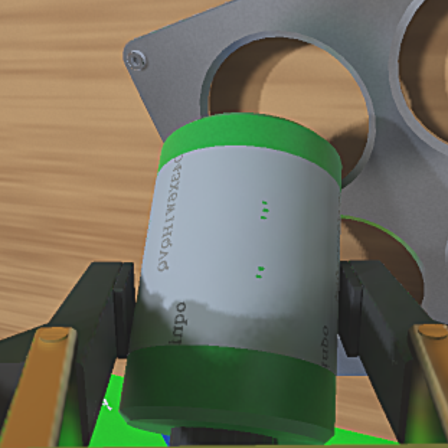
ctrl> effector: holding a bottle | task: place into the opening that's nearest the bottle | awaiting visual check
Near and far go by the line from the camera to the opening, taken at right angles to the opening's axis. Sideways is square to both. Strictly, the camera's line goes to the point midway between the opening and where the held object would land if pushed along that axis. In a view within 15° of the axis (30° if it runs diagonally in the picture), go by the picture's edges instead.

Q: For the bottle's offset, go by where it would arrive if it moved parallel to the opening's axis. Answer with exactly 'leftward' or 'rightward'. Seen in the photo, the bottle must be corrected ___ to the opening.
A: rightward
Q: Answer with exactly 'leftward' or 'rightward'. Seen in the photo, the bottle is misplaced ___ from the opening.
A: leftward
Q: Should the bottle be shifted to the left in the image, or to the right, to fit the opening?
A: It should be shifted to the right.
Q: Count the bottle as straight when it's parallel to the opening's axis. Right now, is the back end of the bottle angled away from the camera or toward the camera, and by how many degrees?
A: Away from the camera, 19 degrees
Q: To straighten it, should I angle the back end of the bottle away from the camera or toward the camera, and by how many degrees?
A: Toward the camera, 19 degrees
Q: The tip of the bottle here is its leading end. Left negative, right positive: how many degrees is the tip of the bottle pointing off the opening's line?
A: -27°
